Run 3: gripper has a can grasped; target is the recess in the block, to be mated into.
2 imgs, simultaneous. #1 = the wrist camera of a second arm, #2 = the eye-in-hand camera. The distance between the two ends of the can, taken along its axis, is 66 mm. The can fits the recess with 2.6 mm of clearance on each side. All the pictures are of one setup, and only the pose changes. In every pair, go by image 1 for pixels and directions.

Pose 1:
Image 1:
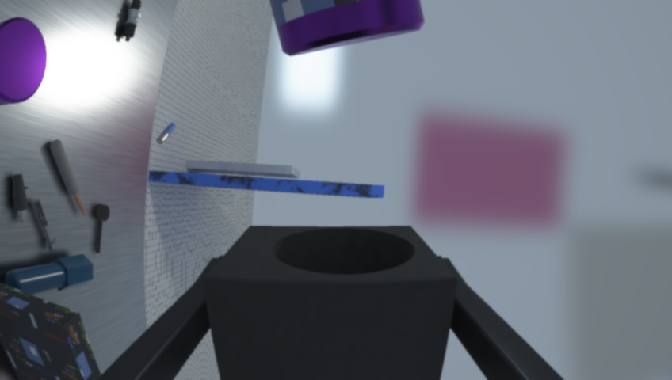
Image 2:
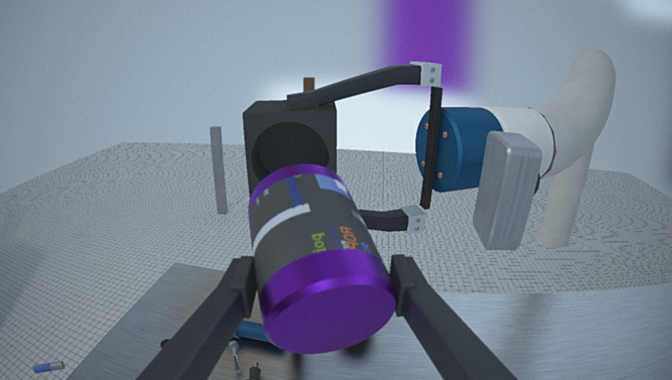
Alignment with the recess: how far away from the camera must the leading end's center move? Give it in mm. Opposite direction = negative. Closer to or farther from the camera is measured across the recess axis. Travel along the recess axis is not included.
+10
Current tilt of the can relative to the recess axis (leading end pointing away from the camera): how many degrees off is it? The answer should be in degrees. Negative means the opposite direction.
+14
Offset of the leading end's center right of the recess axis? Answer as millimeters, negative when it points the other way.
+4
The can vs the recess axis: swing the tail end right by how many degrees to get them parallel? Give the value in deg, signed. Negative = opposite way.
+12
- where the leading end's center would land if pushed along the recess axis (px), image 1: (353, 255)
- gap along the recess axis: 73 mm

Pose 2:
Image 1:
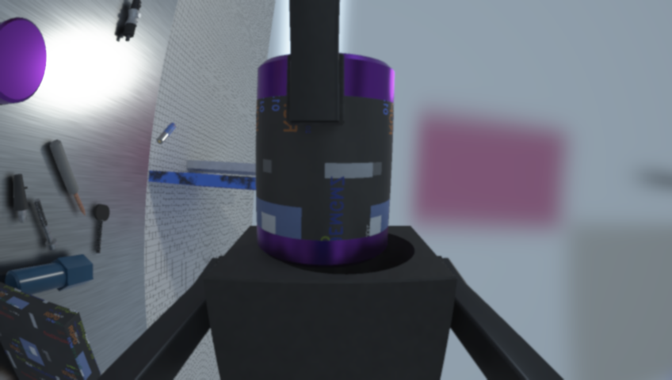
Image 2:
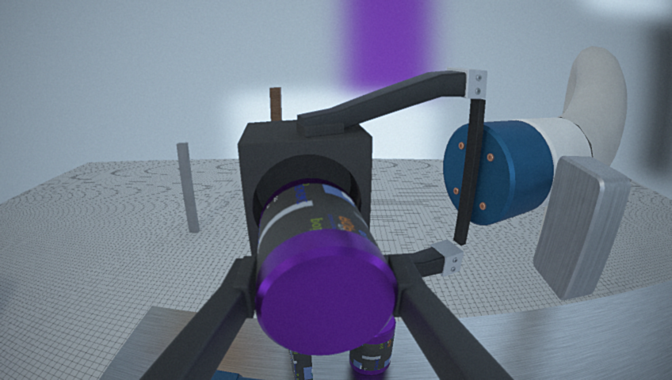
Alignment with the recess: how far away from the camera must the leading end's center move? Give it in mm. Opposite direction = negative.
0
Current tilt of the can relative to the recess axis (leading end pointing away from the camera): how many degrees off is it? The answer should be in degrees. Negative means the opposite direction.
+1
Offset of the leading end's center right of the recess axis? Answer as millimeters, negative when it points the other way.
-8
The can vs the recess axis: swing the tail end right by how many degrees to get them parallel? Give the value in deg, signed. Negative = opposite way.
-1
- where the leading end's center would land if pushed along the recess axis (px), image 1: (321, 247)
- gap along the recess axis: 1 mm

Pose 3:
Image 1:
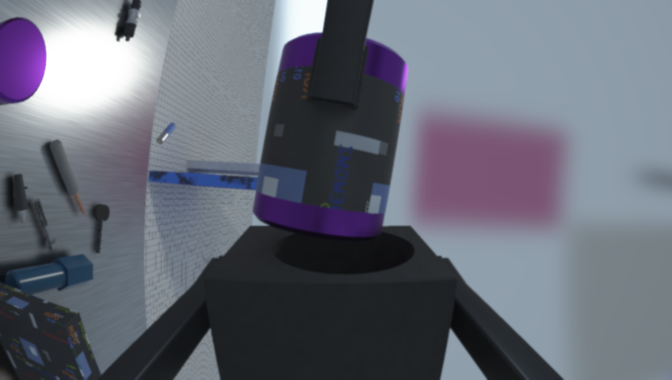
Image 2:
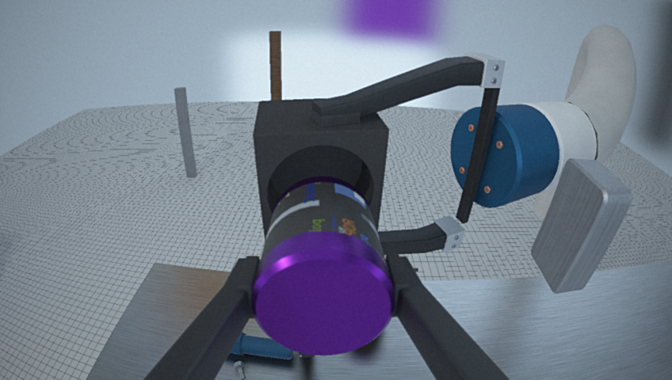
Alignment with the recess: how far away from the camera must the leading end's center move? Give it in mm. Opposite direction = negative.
0
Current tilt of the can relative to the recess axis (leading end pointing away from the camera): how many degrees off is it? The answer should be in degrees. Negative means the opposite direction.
-6
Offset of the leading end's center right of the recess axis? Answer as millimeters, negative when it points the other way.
-10
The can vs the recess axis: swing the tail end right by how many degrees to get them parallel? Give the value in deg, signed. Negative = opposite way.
-10
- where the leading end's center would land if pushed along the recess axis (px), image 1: (316, 246)
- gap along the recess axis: 8 mm

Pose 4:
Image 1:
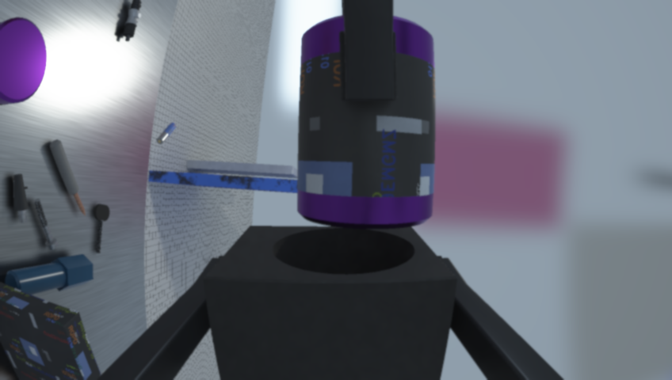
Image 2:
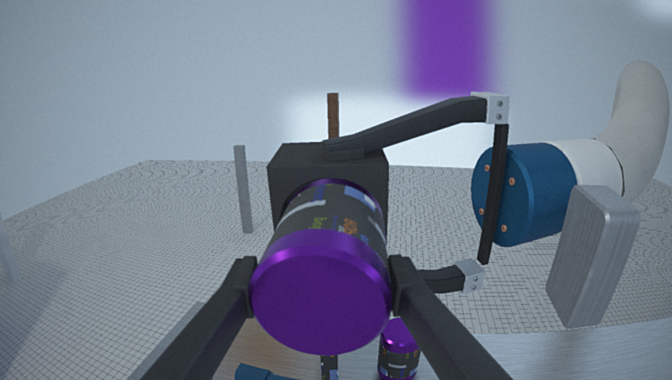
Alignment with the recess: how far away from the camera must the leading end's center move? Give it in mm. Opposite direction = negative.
+3
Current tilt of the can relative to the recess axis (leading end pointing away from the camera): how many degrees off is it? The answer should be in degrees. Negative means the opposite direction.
-4
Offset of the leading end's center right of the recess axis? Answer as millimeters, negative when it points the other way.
+8
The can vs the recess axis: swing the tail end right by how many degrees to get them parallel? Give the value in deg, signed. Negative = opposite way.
-1
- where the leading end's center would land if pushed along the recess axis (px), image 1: (363, 249)
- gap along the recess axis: 13 mm
